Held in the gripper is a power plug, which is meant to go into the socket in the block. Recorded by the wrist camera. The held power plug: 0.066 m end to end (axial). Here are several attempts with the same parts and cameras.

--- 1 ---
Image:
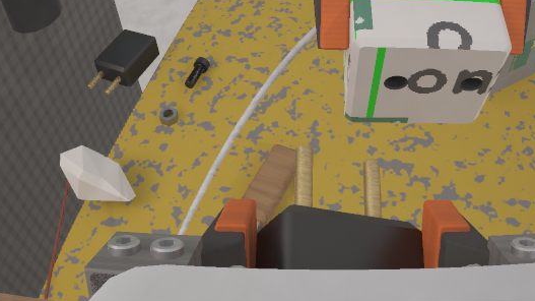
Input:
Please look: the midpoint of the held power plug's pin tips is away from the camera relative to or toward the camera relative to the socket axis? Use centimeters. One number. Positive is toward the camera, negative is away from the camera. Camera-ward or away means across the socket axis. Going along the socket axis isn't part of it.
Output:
-1.3

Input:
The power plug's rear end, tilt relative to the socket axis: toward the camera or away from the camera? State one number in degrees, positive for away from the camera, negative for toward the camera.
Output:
0

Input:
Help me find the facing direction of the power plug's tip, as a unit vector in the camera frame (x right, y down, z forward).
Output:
[0.01, -0.87, 0.50]

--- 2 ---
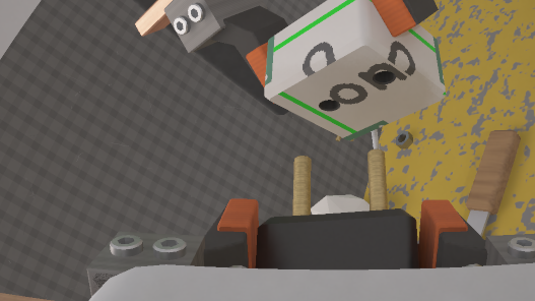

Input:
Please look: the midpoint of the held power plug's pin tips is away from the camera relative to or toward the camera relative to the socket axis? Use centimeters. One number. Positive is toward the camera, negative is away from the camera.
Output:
-0.5

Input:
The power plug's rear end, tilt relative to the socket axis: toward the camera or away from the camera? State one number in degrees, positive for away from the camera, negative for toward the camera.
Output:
0

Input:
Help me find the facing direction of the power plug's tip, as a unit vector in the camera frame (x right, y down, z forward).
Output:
[0.01, -0.87, 0.50]

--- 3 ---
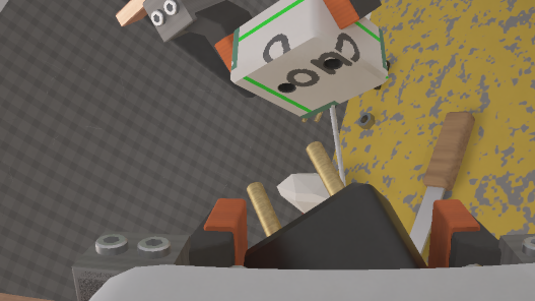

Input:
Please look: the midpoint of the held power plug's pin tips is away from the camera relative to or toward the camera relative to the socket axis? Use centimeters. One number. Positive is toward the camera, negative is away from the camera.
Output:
0.9

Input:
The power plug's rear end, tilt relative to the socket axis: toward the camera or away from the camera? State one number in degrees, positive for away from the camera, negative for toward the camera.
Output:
-9

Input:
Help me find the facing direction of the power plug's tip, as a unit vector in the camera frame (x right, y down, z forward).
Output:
[-0.40, -0.73, 0.55]

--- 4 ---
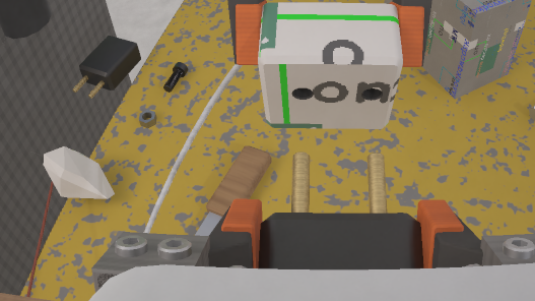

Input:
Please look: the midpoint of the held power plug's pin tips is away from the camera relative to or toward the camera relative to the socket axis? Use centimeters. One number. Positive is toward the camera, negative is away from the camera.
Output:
0.0

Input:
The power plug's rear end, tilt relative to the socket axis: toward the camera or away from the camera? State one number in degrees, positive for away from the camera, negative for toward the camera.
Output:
0

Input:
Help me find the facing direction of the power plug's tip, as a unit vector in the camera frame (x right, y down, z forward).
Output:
[0.01, -0.87, 0.50]

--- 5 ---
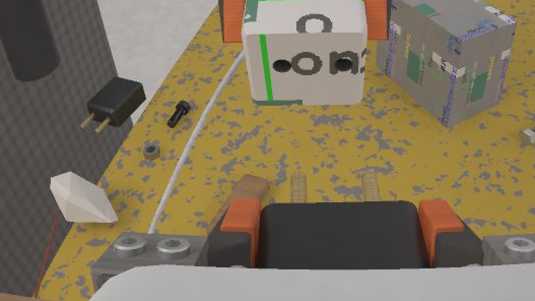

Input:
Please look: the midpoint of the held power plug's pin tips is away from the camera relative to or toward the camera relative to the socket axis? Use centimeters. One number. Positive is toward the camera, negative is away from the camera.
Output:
-0.4

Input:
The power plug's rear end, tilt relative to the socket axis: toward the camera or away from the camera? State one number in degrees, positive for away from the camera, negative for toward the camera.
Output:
-17

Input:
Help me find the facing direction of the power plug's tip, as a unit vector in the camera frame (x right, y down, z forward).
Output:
[-0.02, -0.58, 0.81]

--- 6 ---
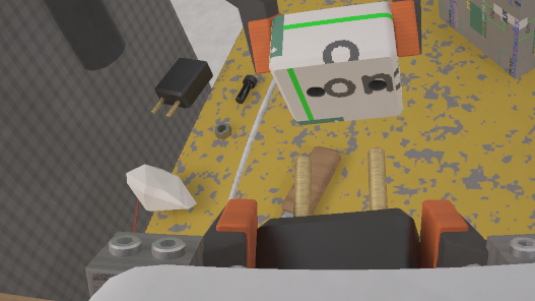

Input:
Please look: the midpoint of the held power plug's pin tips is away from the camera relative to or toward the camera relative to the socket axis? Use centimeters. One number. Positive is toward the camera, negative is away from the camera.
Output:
1.3

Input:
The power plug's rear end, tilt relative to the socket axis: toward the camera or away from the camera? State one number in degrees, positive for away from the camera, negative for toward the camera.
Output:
1

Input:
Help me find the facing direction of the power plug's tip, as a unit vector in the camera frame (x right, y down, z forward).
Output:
[0.01, -0.87, 0.49]
